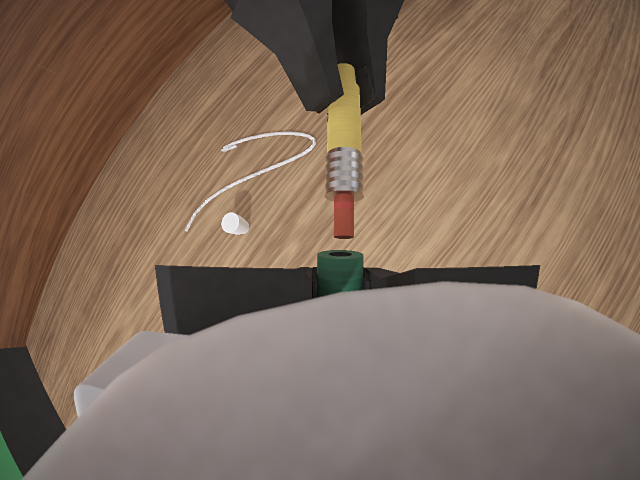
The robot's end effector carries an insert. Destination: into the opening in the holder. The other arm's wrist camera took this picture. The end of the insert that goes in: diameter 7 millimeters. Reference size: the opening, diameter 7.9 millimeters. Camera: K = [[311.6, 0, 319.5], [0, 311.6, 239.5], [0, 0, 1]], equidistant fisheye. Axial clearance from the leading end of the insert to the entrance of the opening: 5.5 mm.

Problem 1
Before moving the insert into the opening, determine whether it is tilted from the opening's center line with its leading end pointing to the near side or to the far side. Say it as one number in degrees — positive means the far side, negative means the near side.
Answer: -19
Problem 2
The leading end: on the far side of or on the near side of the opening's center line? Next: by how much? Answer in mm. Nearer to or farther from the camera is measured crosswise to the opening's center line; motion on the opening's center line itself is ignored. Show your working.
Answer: Leading end at (343, 237), opening at (340, 254)
Gap along the axis ≈ 5.5 mm
Pushed straight in, it lands at (343, 253)
Its miss has a component of 0.9 px to the far side
Scale that way ≈ 0.57 px/mm
Offset = 0.9 / 0.57 = 1.6 mm
So: far side, 1.6 mm
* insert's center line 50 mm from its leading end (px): (344, 111)
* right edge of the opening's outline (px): (352, 254)
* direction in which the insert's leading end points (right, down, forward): [-0.03, 0.98, -0.18]
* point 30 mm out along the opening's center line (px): (341, 163)
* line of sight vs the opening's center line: 79°
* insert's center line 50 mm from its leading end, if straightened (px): (344, 91)
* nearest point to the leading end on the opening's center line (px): (340, 237)
